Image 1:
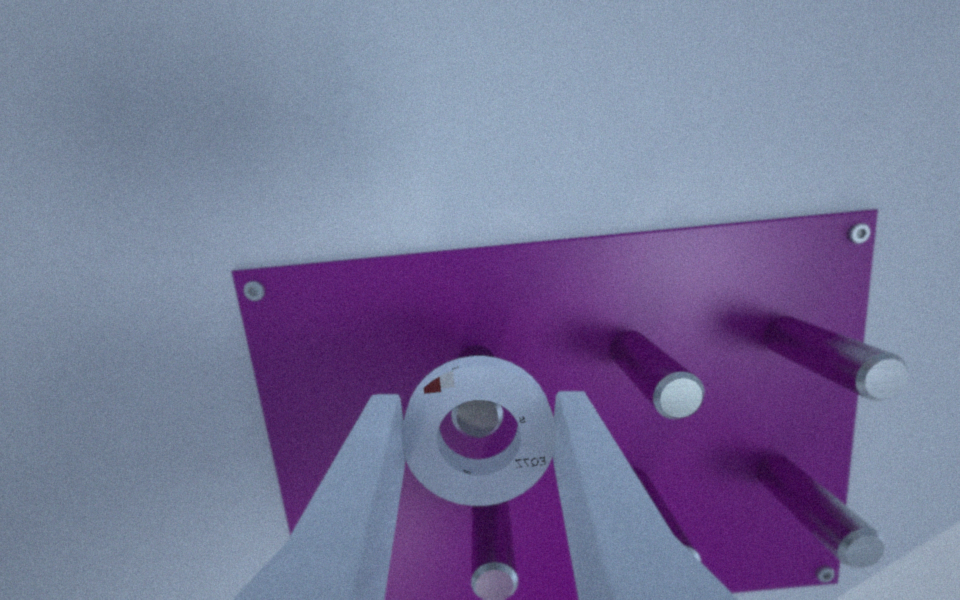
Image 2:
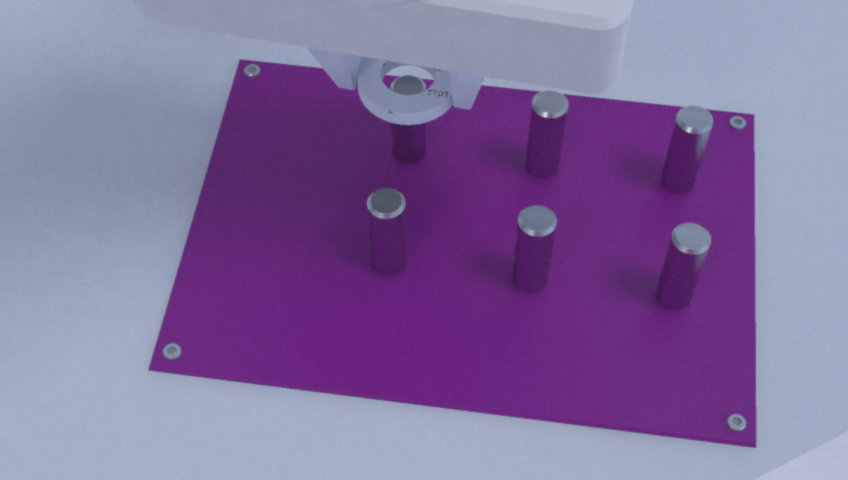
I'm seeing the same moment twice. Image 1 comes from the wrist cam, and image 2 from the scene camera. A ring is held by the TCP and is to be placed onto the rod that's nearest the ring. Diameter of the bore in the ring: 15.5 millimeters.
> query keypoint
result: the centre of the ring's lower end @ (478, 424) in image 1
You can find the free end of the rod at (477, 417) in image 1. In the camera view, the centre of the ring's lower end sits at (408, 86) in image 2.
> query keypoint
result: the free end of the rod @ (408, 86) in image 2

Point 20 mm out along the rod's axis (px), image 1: (478, 480)
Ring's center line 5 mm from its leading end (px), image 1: (479, 437)
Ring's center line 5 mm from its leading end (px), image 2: (408, 74)
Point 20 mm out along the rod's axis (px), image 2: (407, 37)
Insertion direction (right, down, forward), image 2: [0.00, 0.56, 0.83]
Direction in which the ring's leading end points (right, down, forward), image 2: [-0.01, 0.55, 0.83]
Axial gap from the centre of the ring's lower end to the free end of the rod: 1.2 mm
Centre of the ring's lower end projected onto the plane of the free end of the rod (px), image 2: (408, 88)
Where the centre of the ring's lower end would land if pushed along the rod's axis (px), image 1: (478, 421)
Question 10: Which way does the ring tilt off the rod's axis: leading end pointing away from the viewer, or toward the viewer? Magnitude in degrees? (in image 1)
0.2° toward
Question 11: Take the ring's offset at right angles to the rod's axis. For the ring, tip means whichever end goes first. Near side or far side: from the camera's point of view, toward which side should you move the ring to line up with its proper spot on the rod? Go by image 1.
Near side
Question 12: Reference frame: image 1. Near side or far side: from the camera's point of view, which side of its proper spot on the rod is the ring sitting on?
Far side
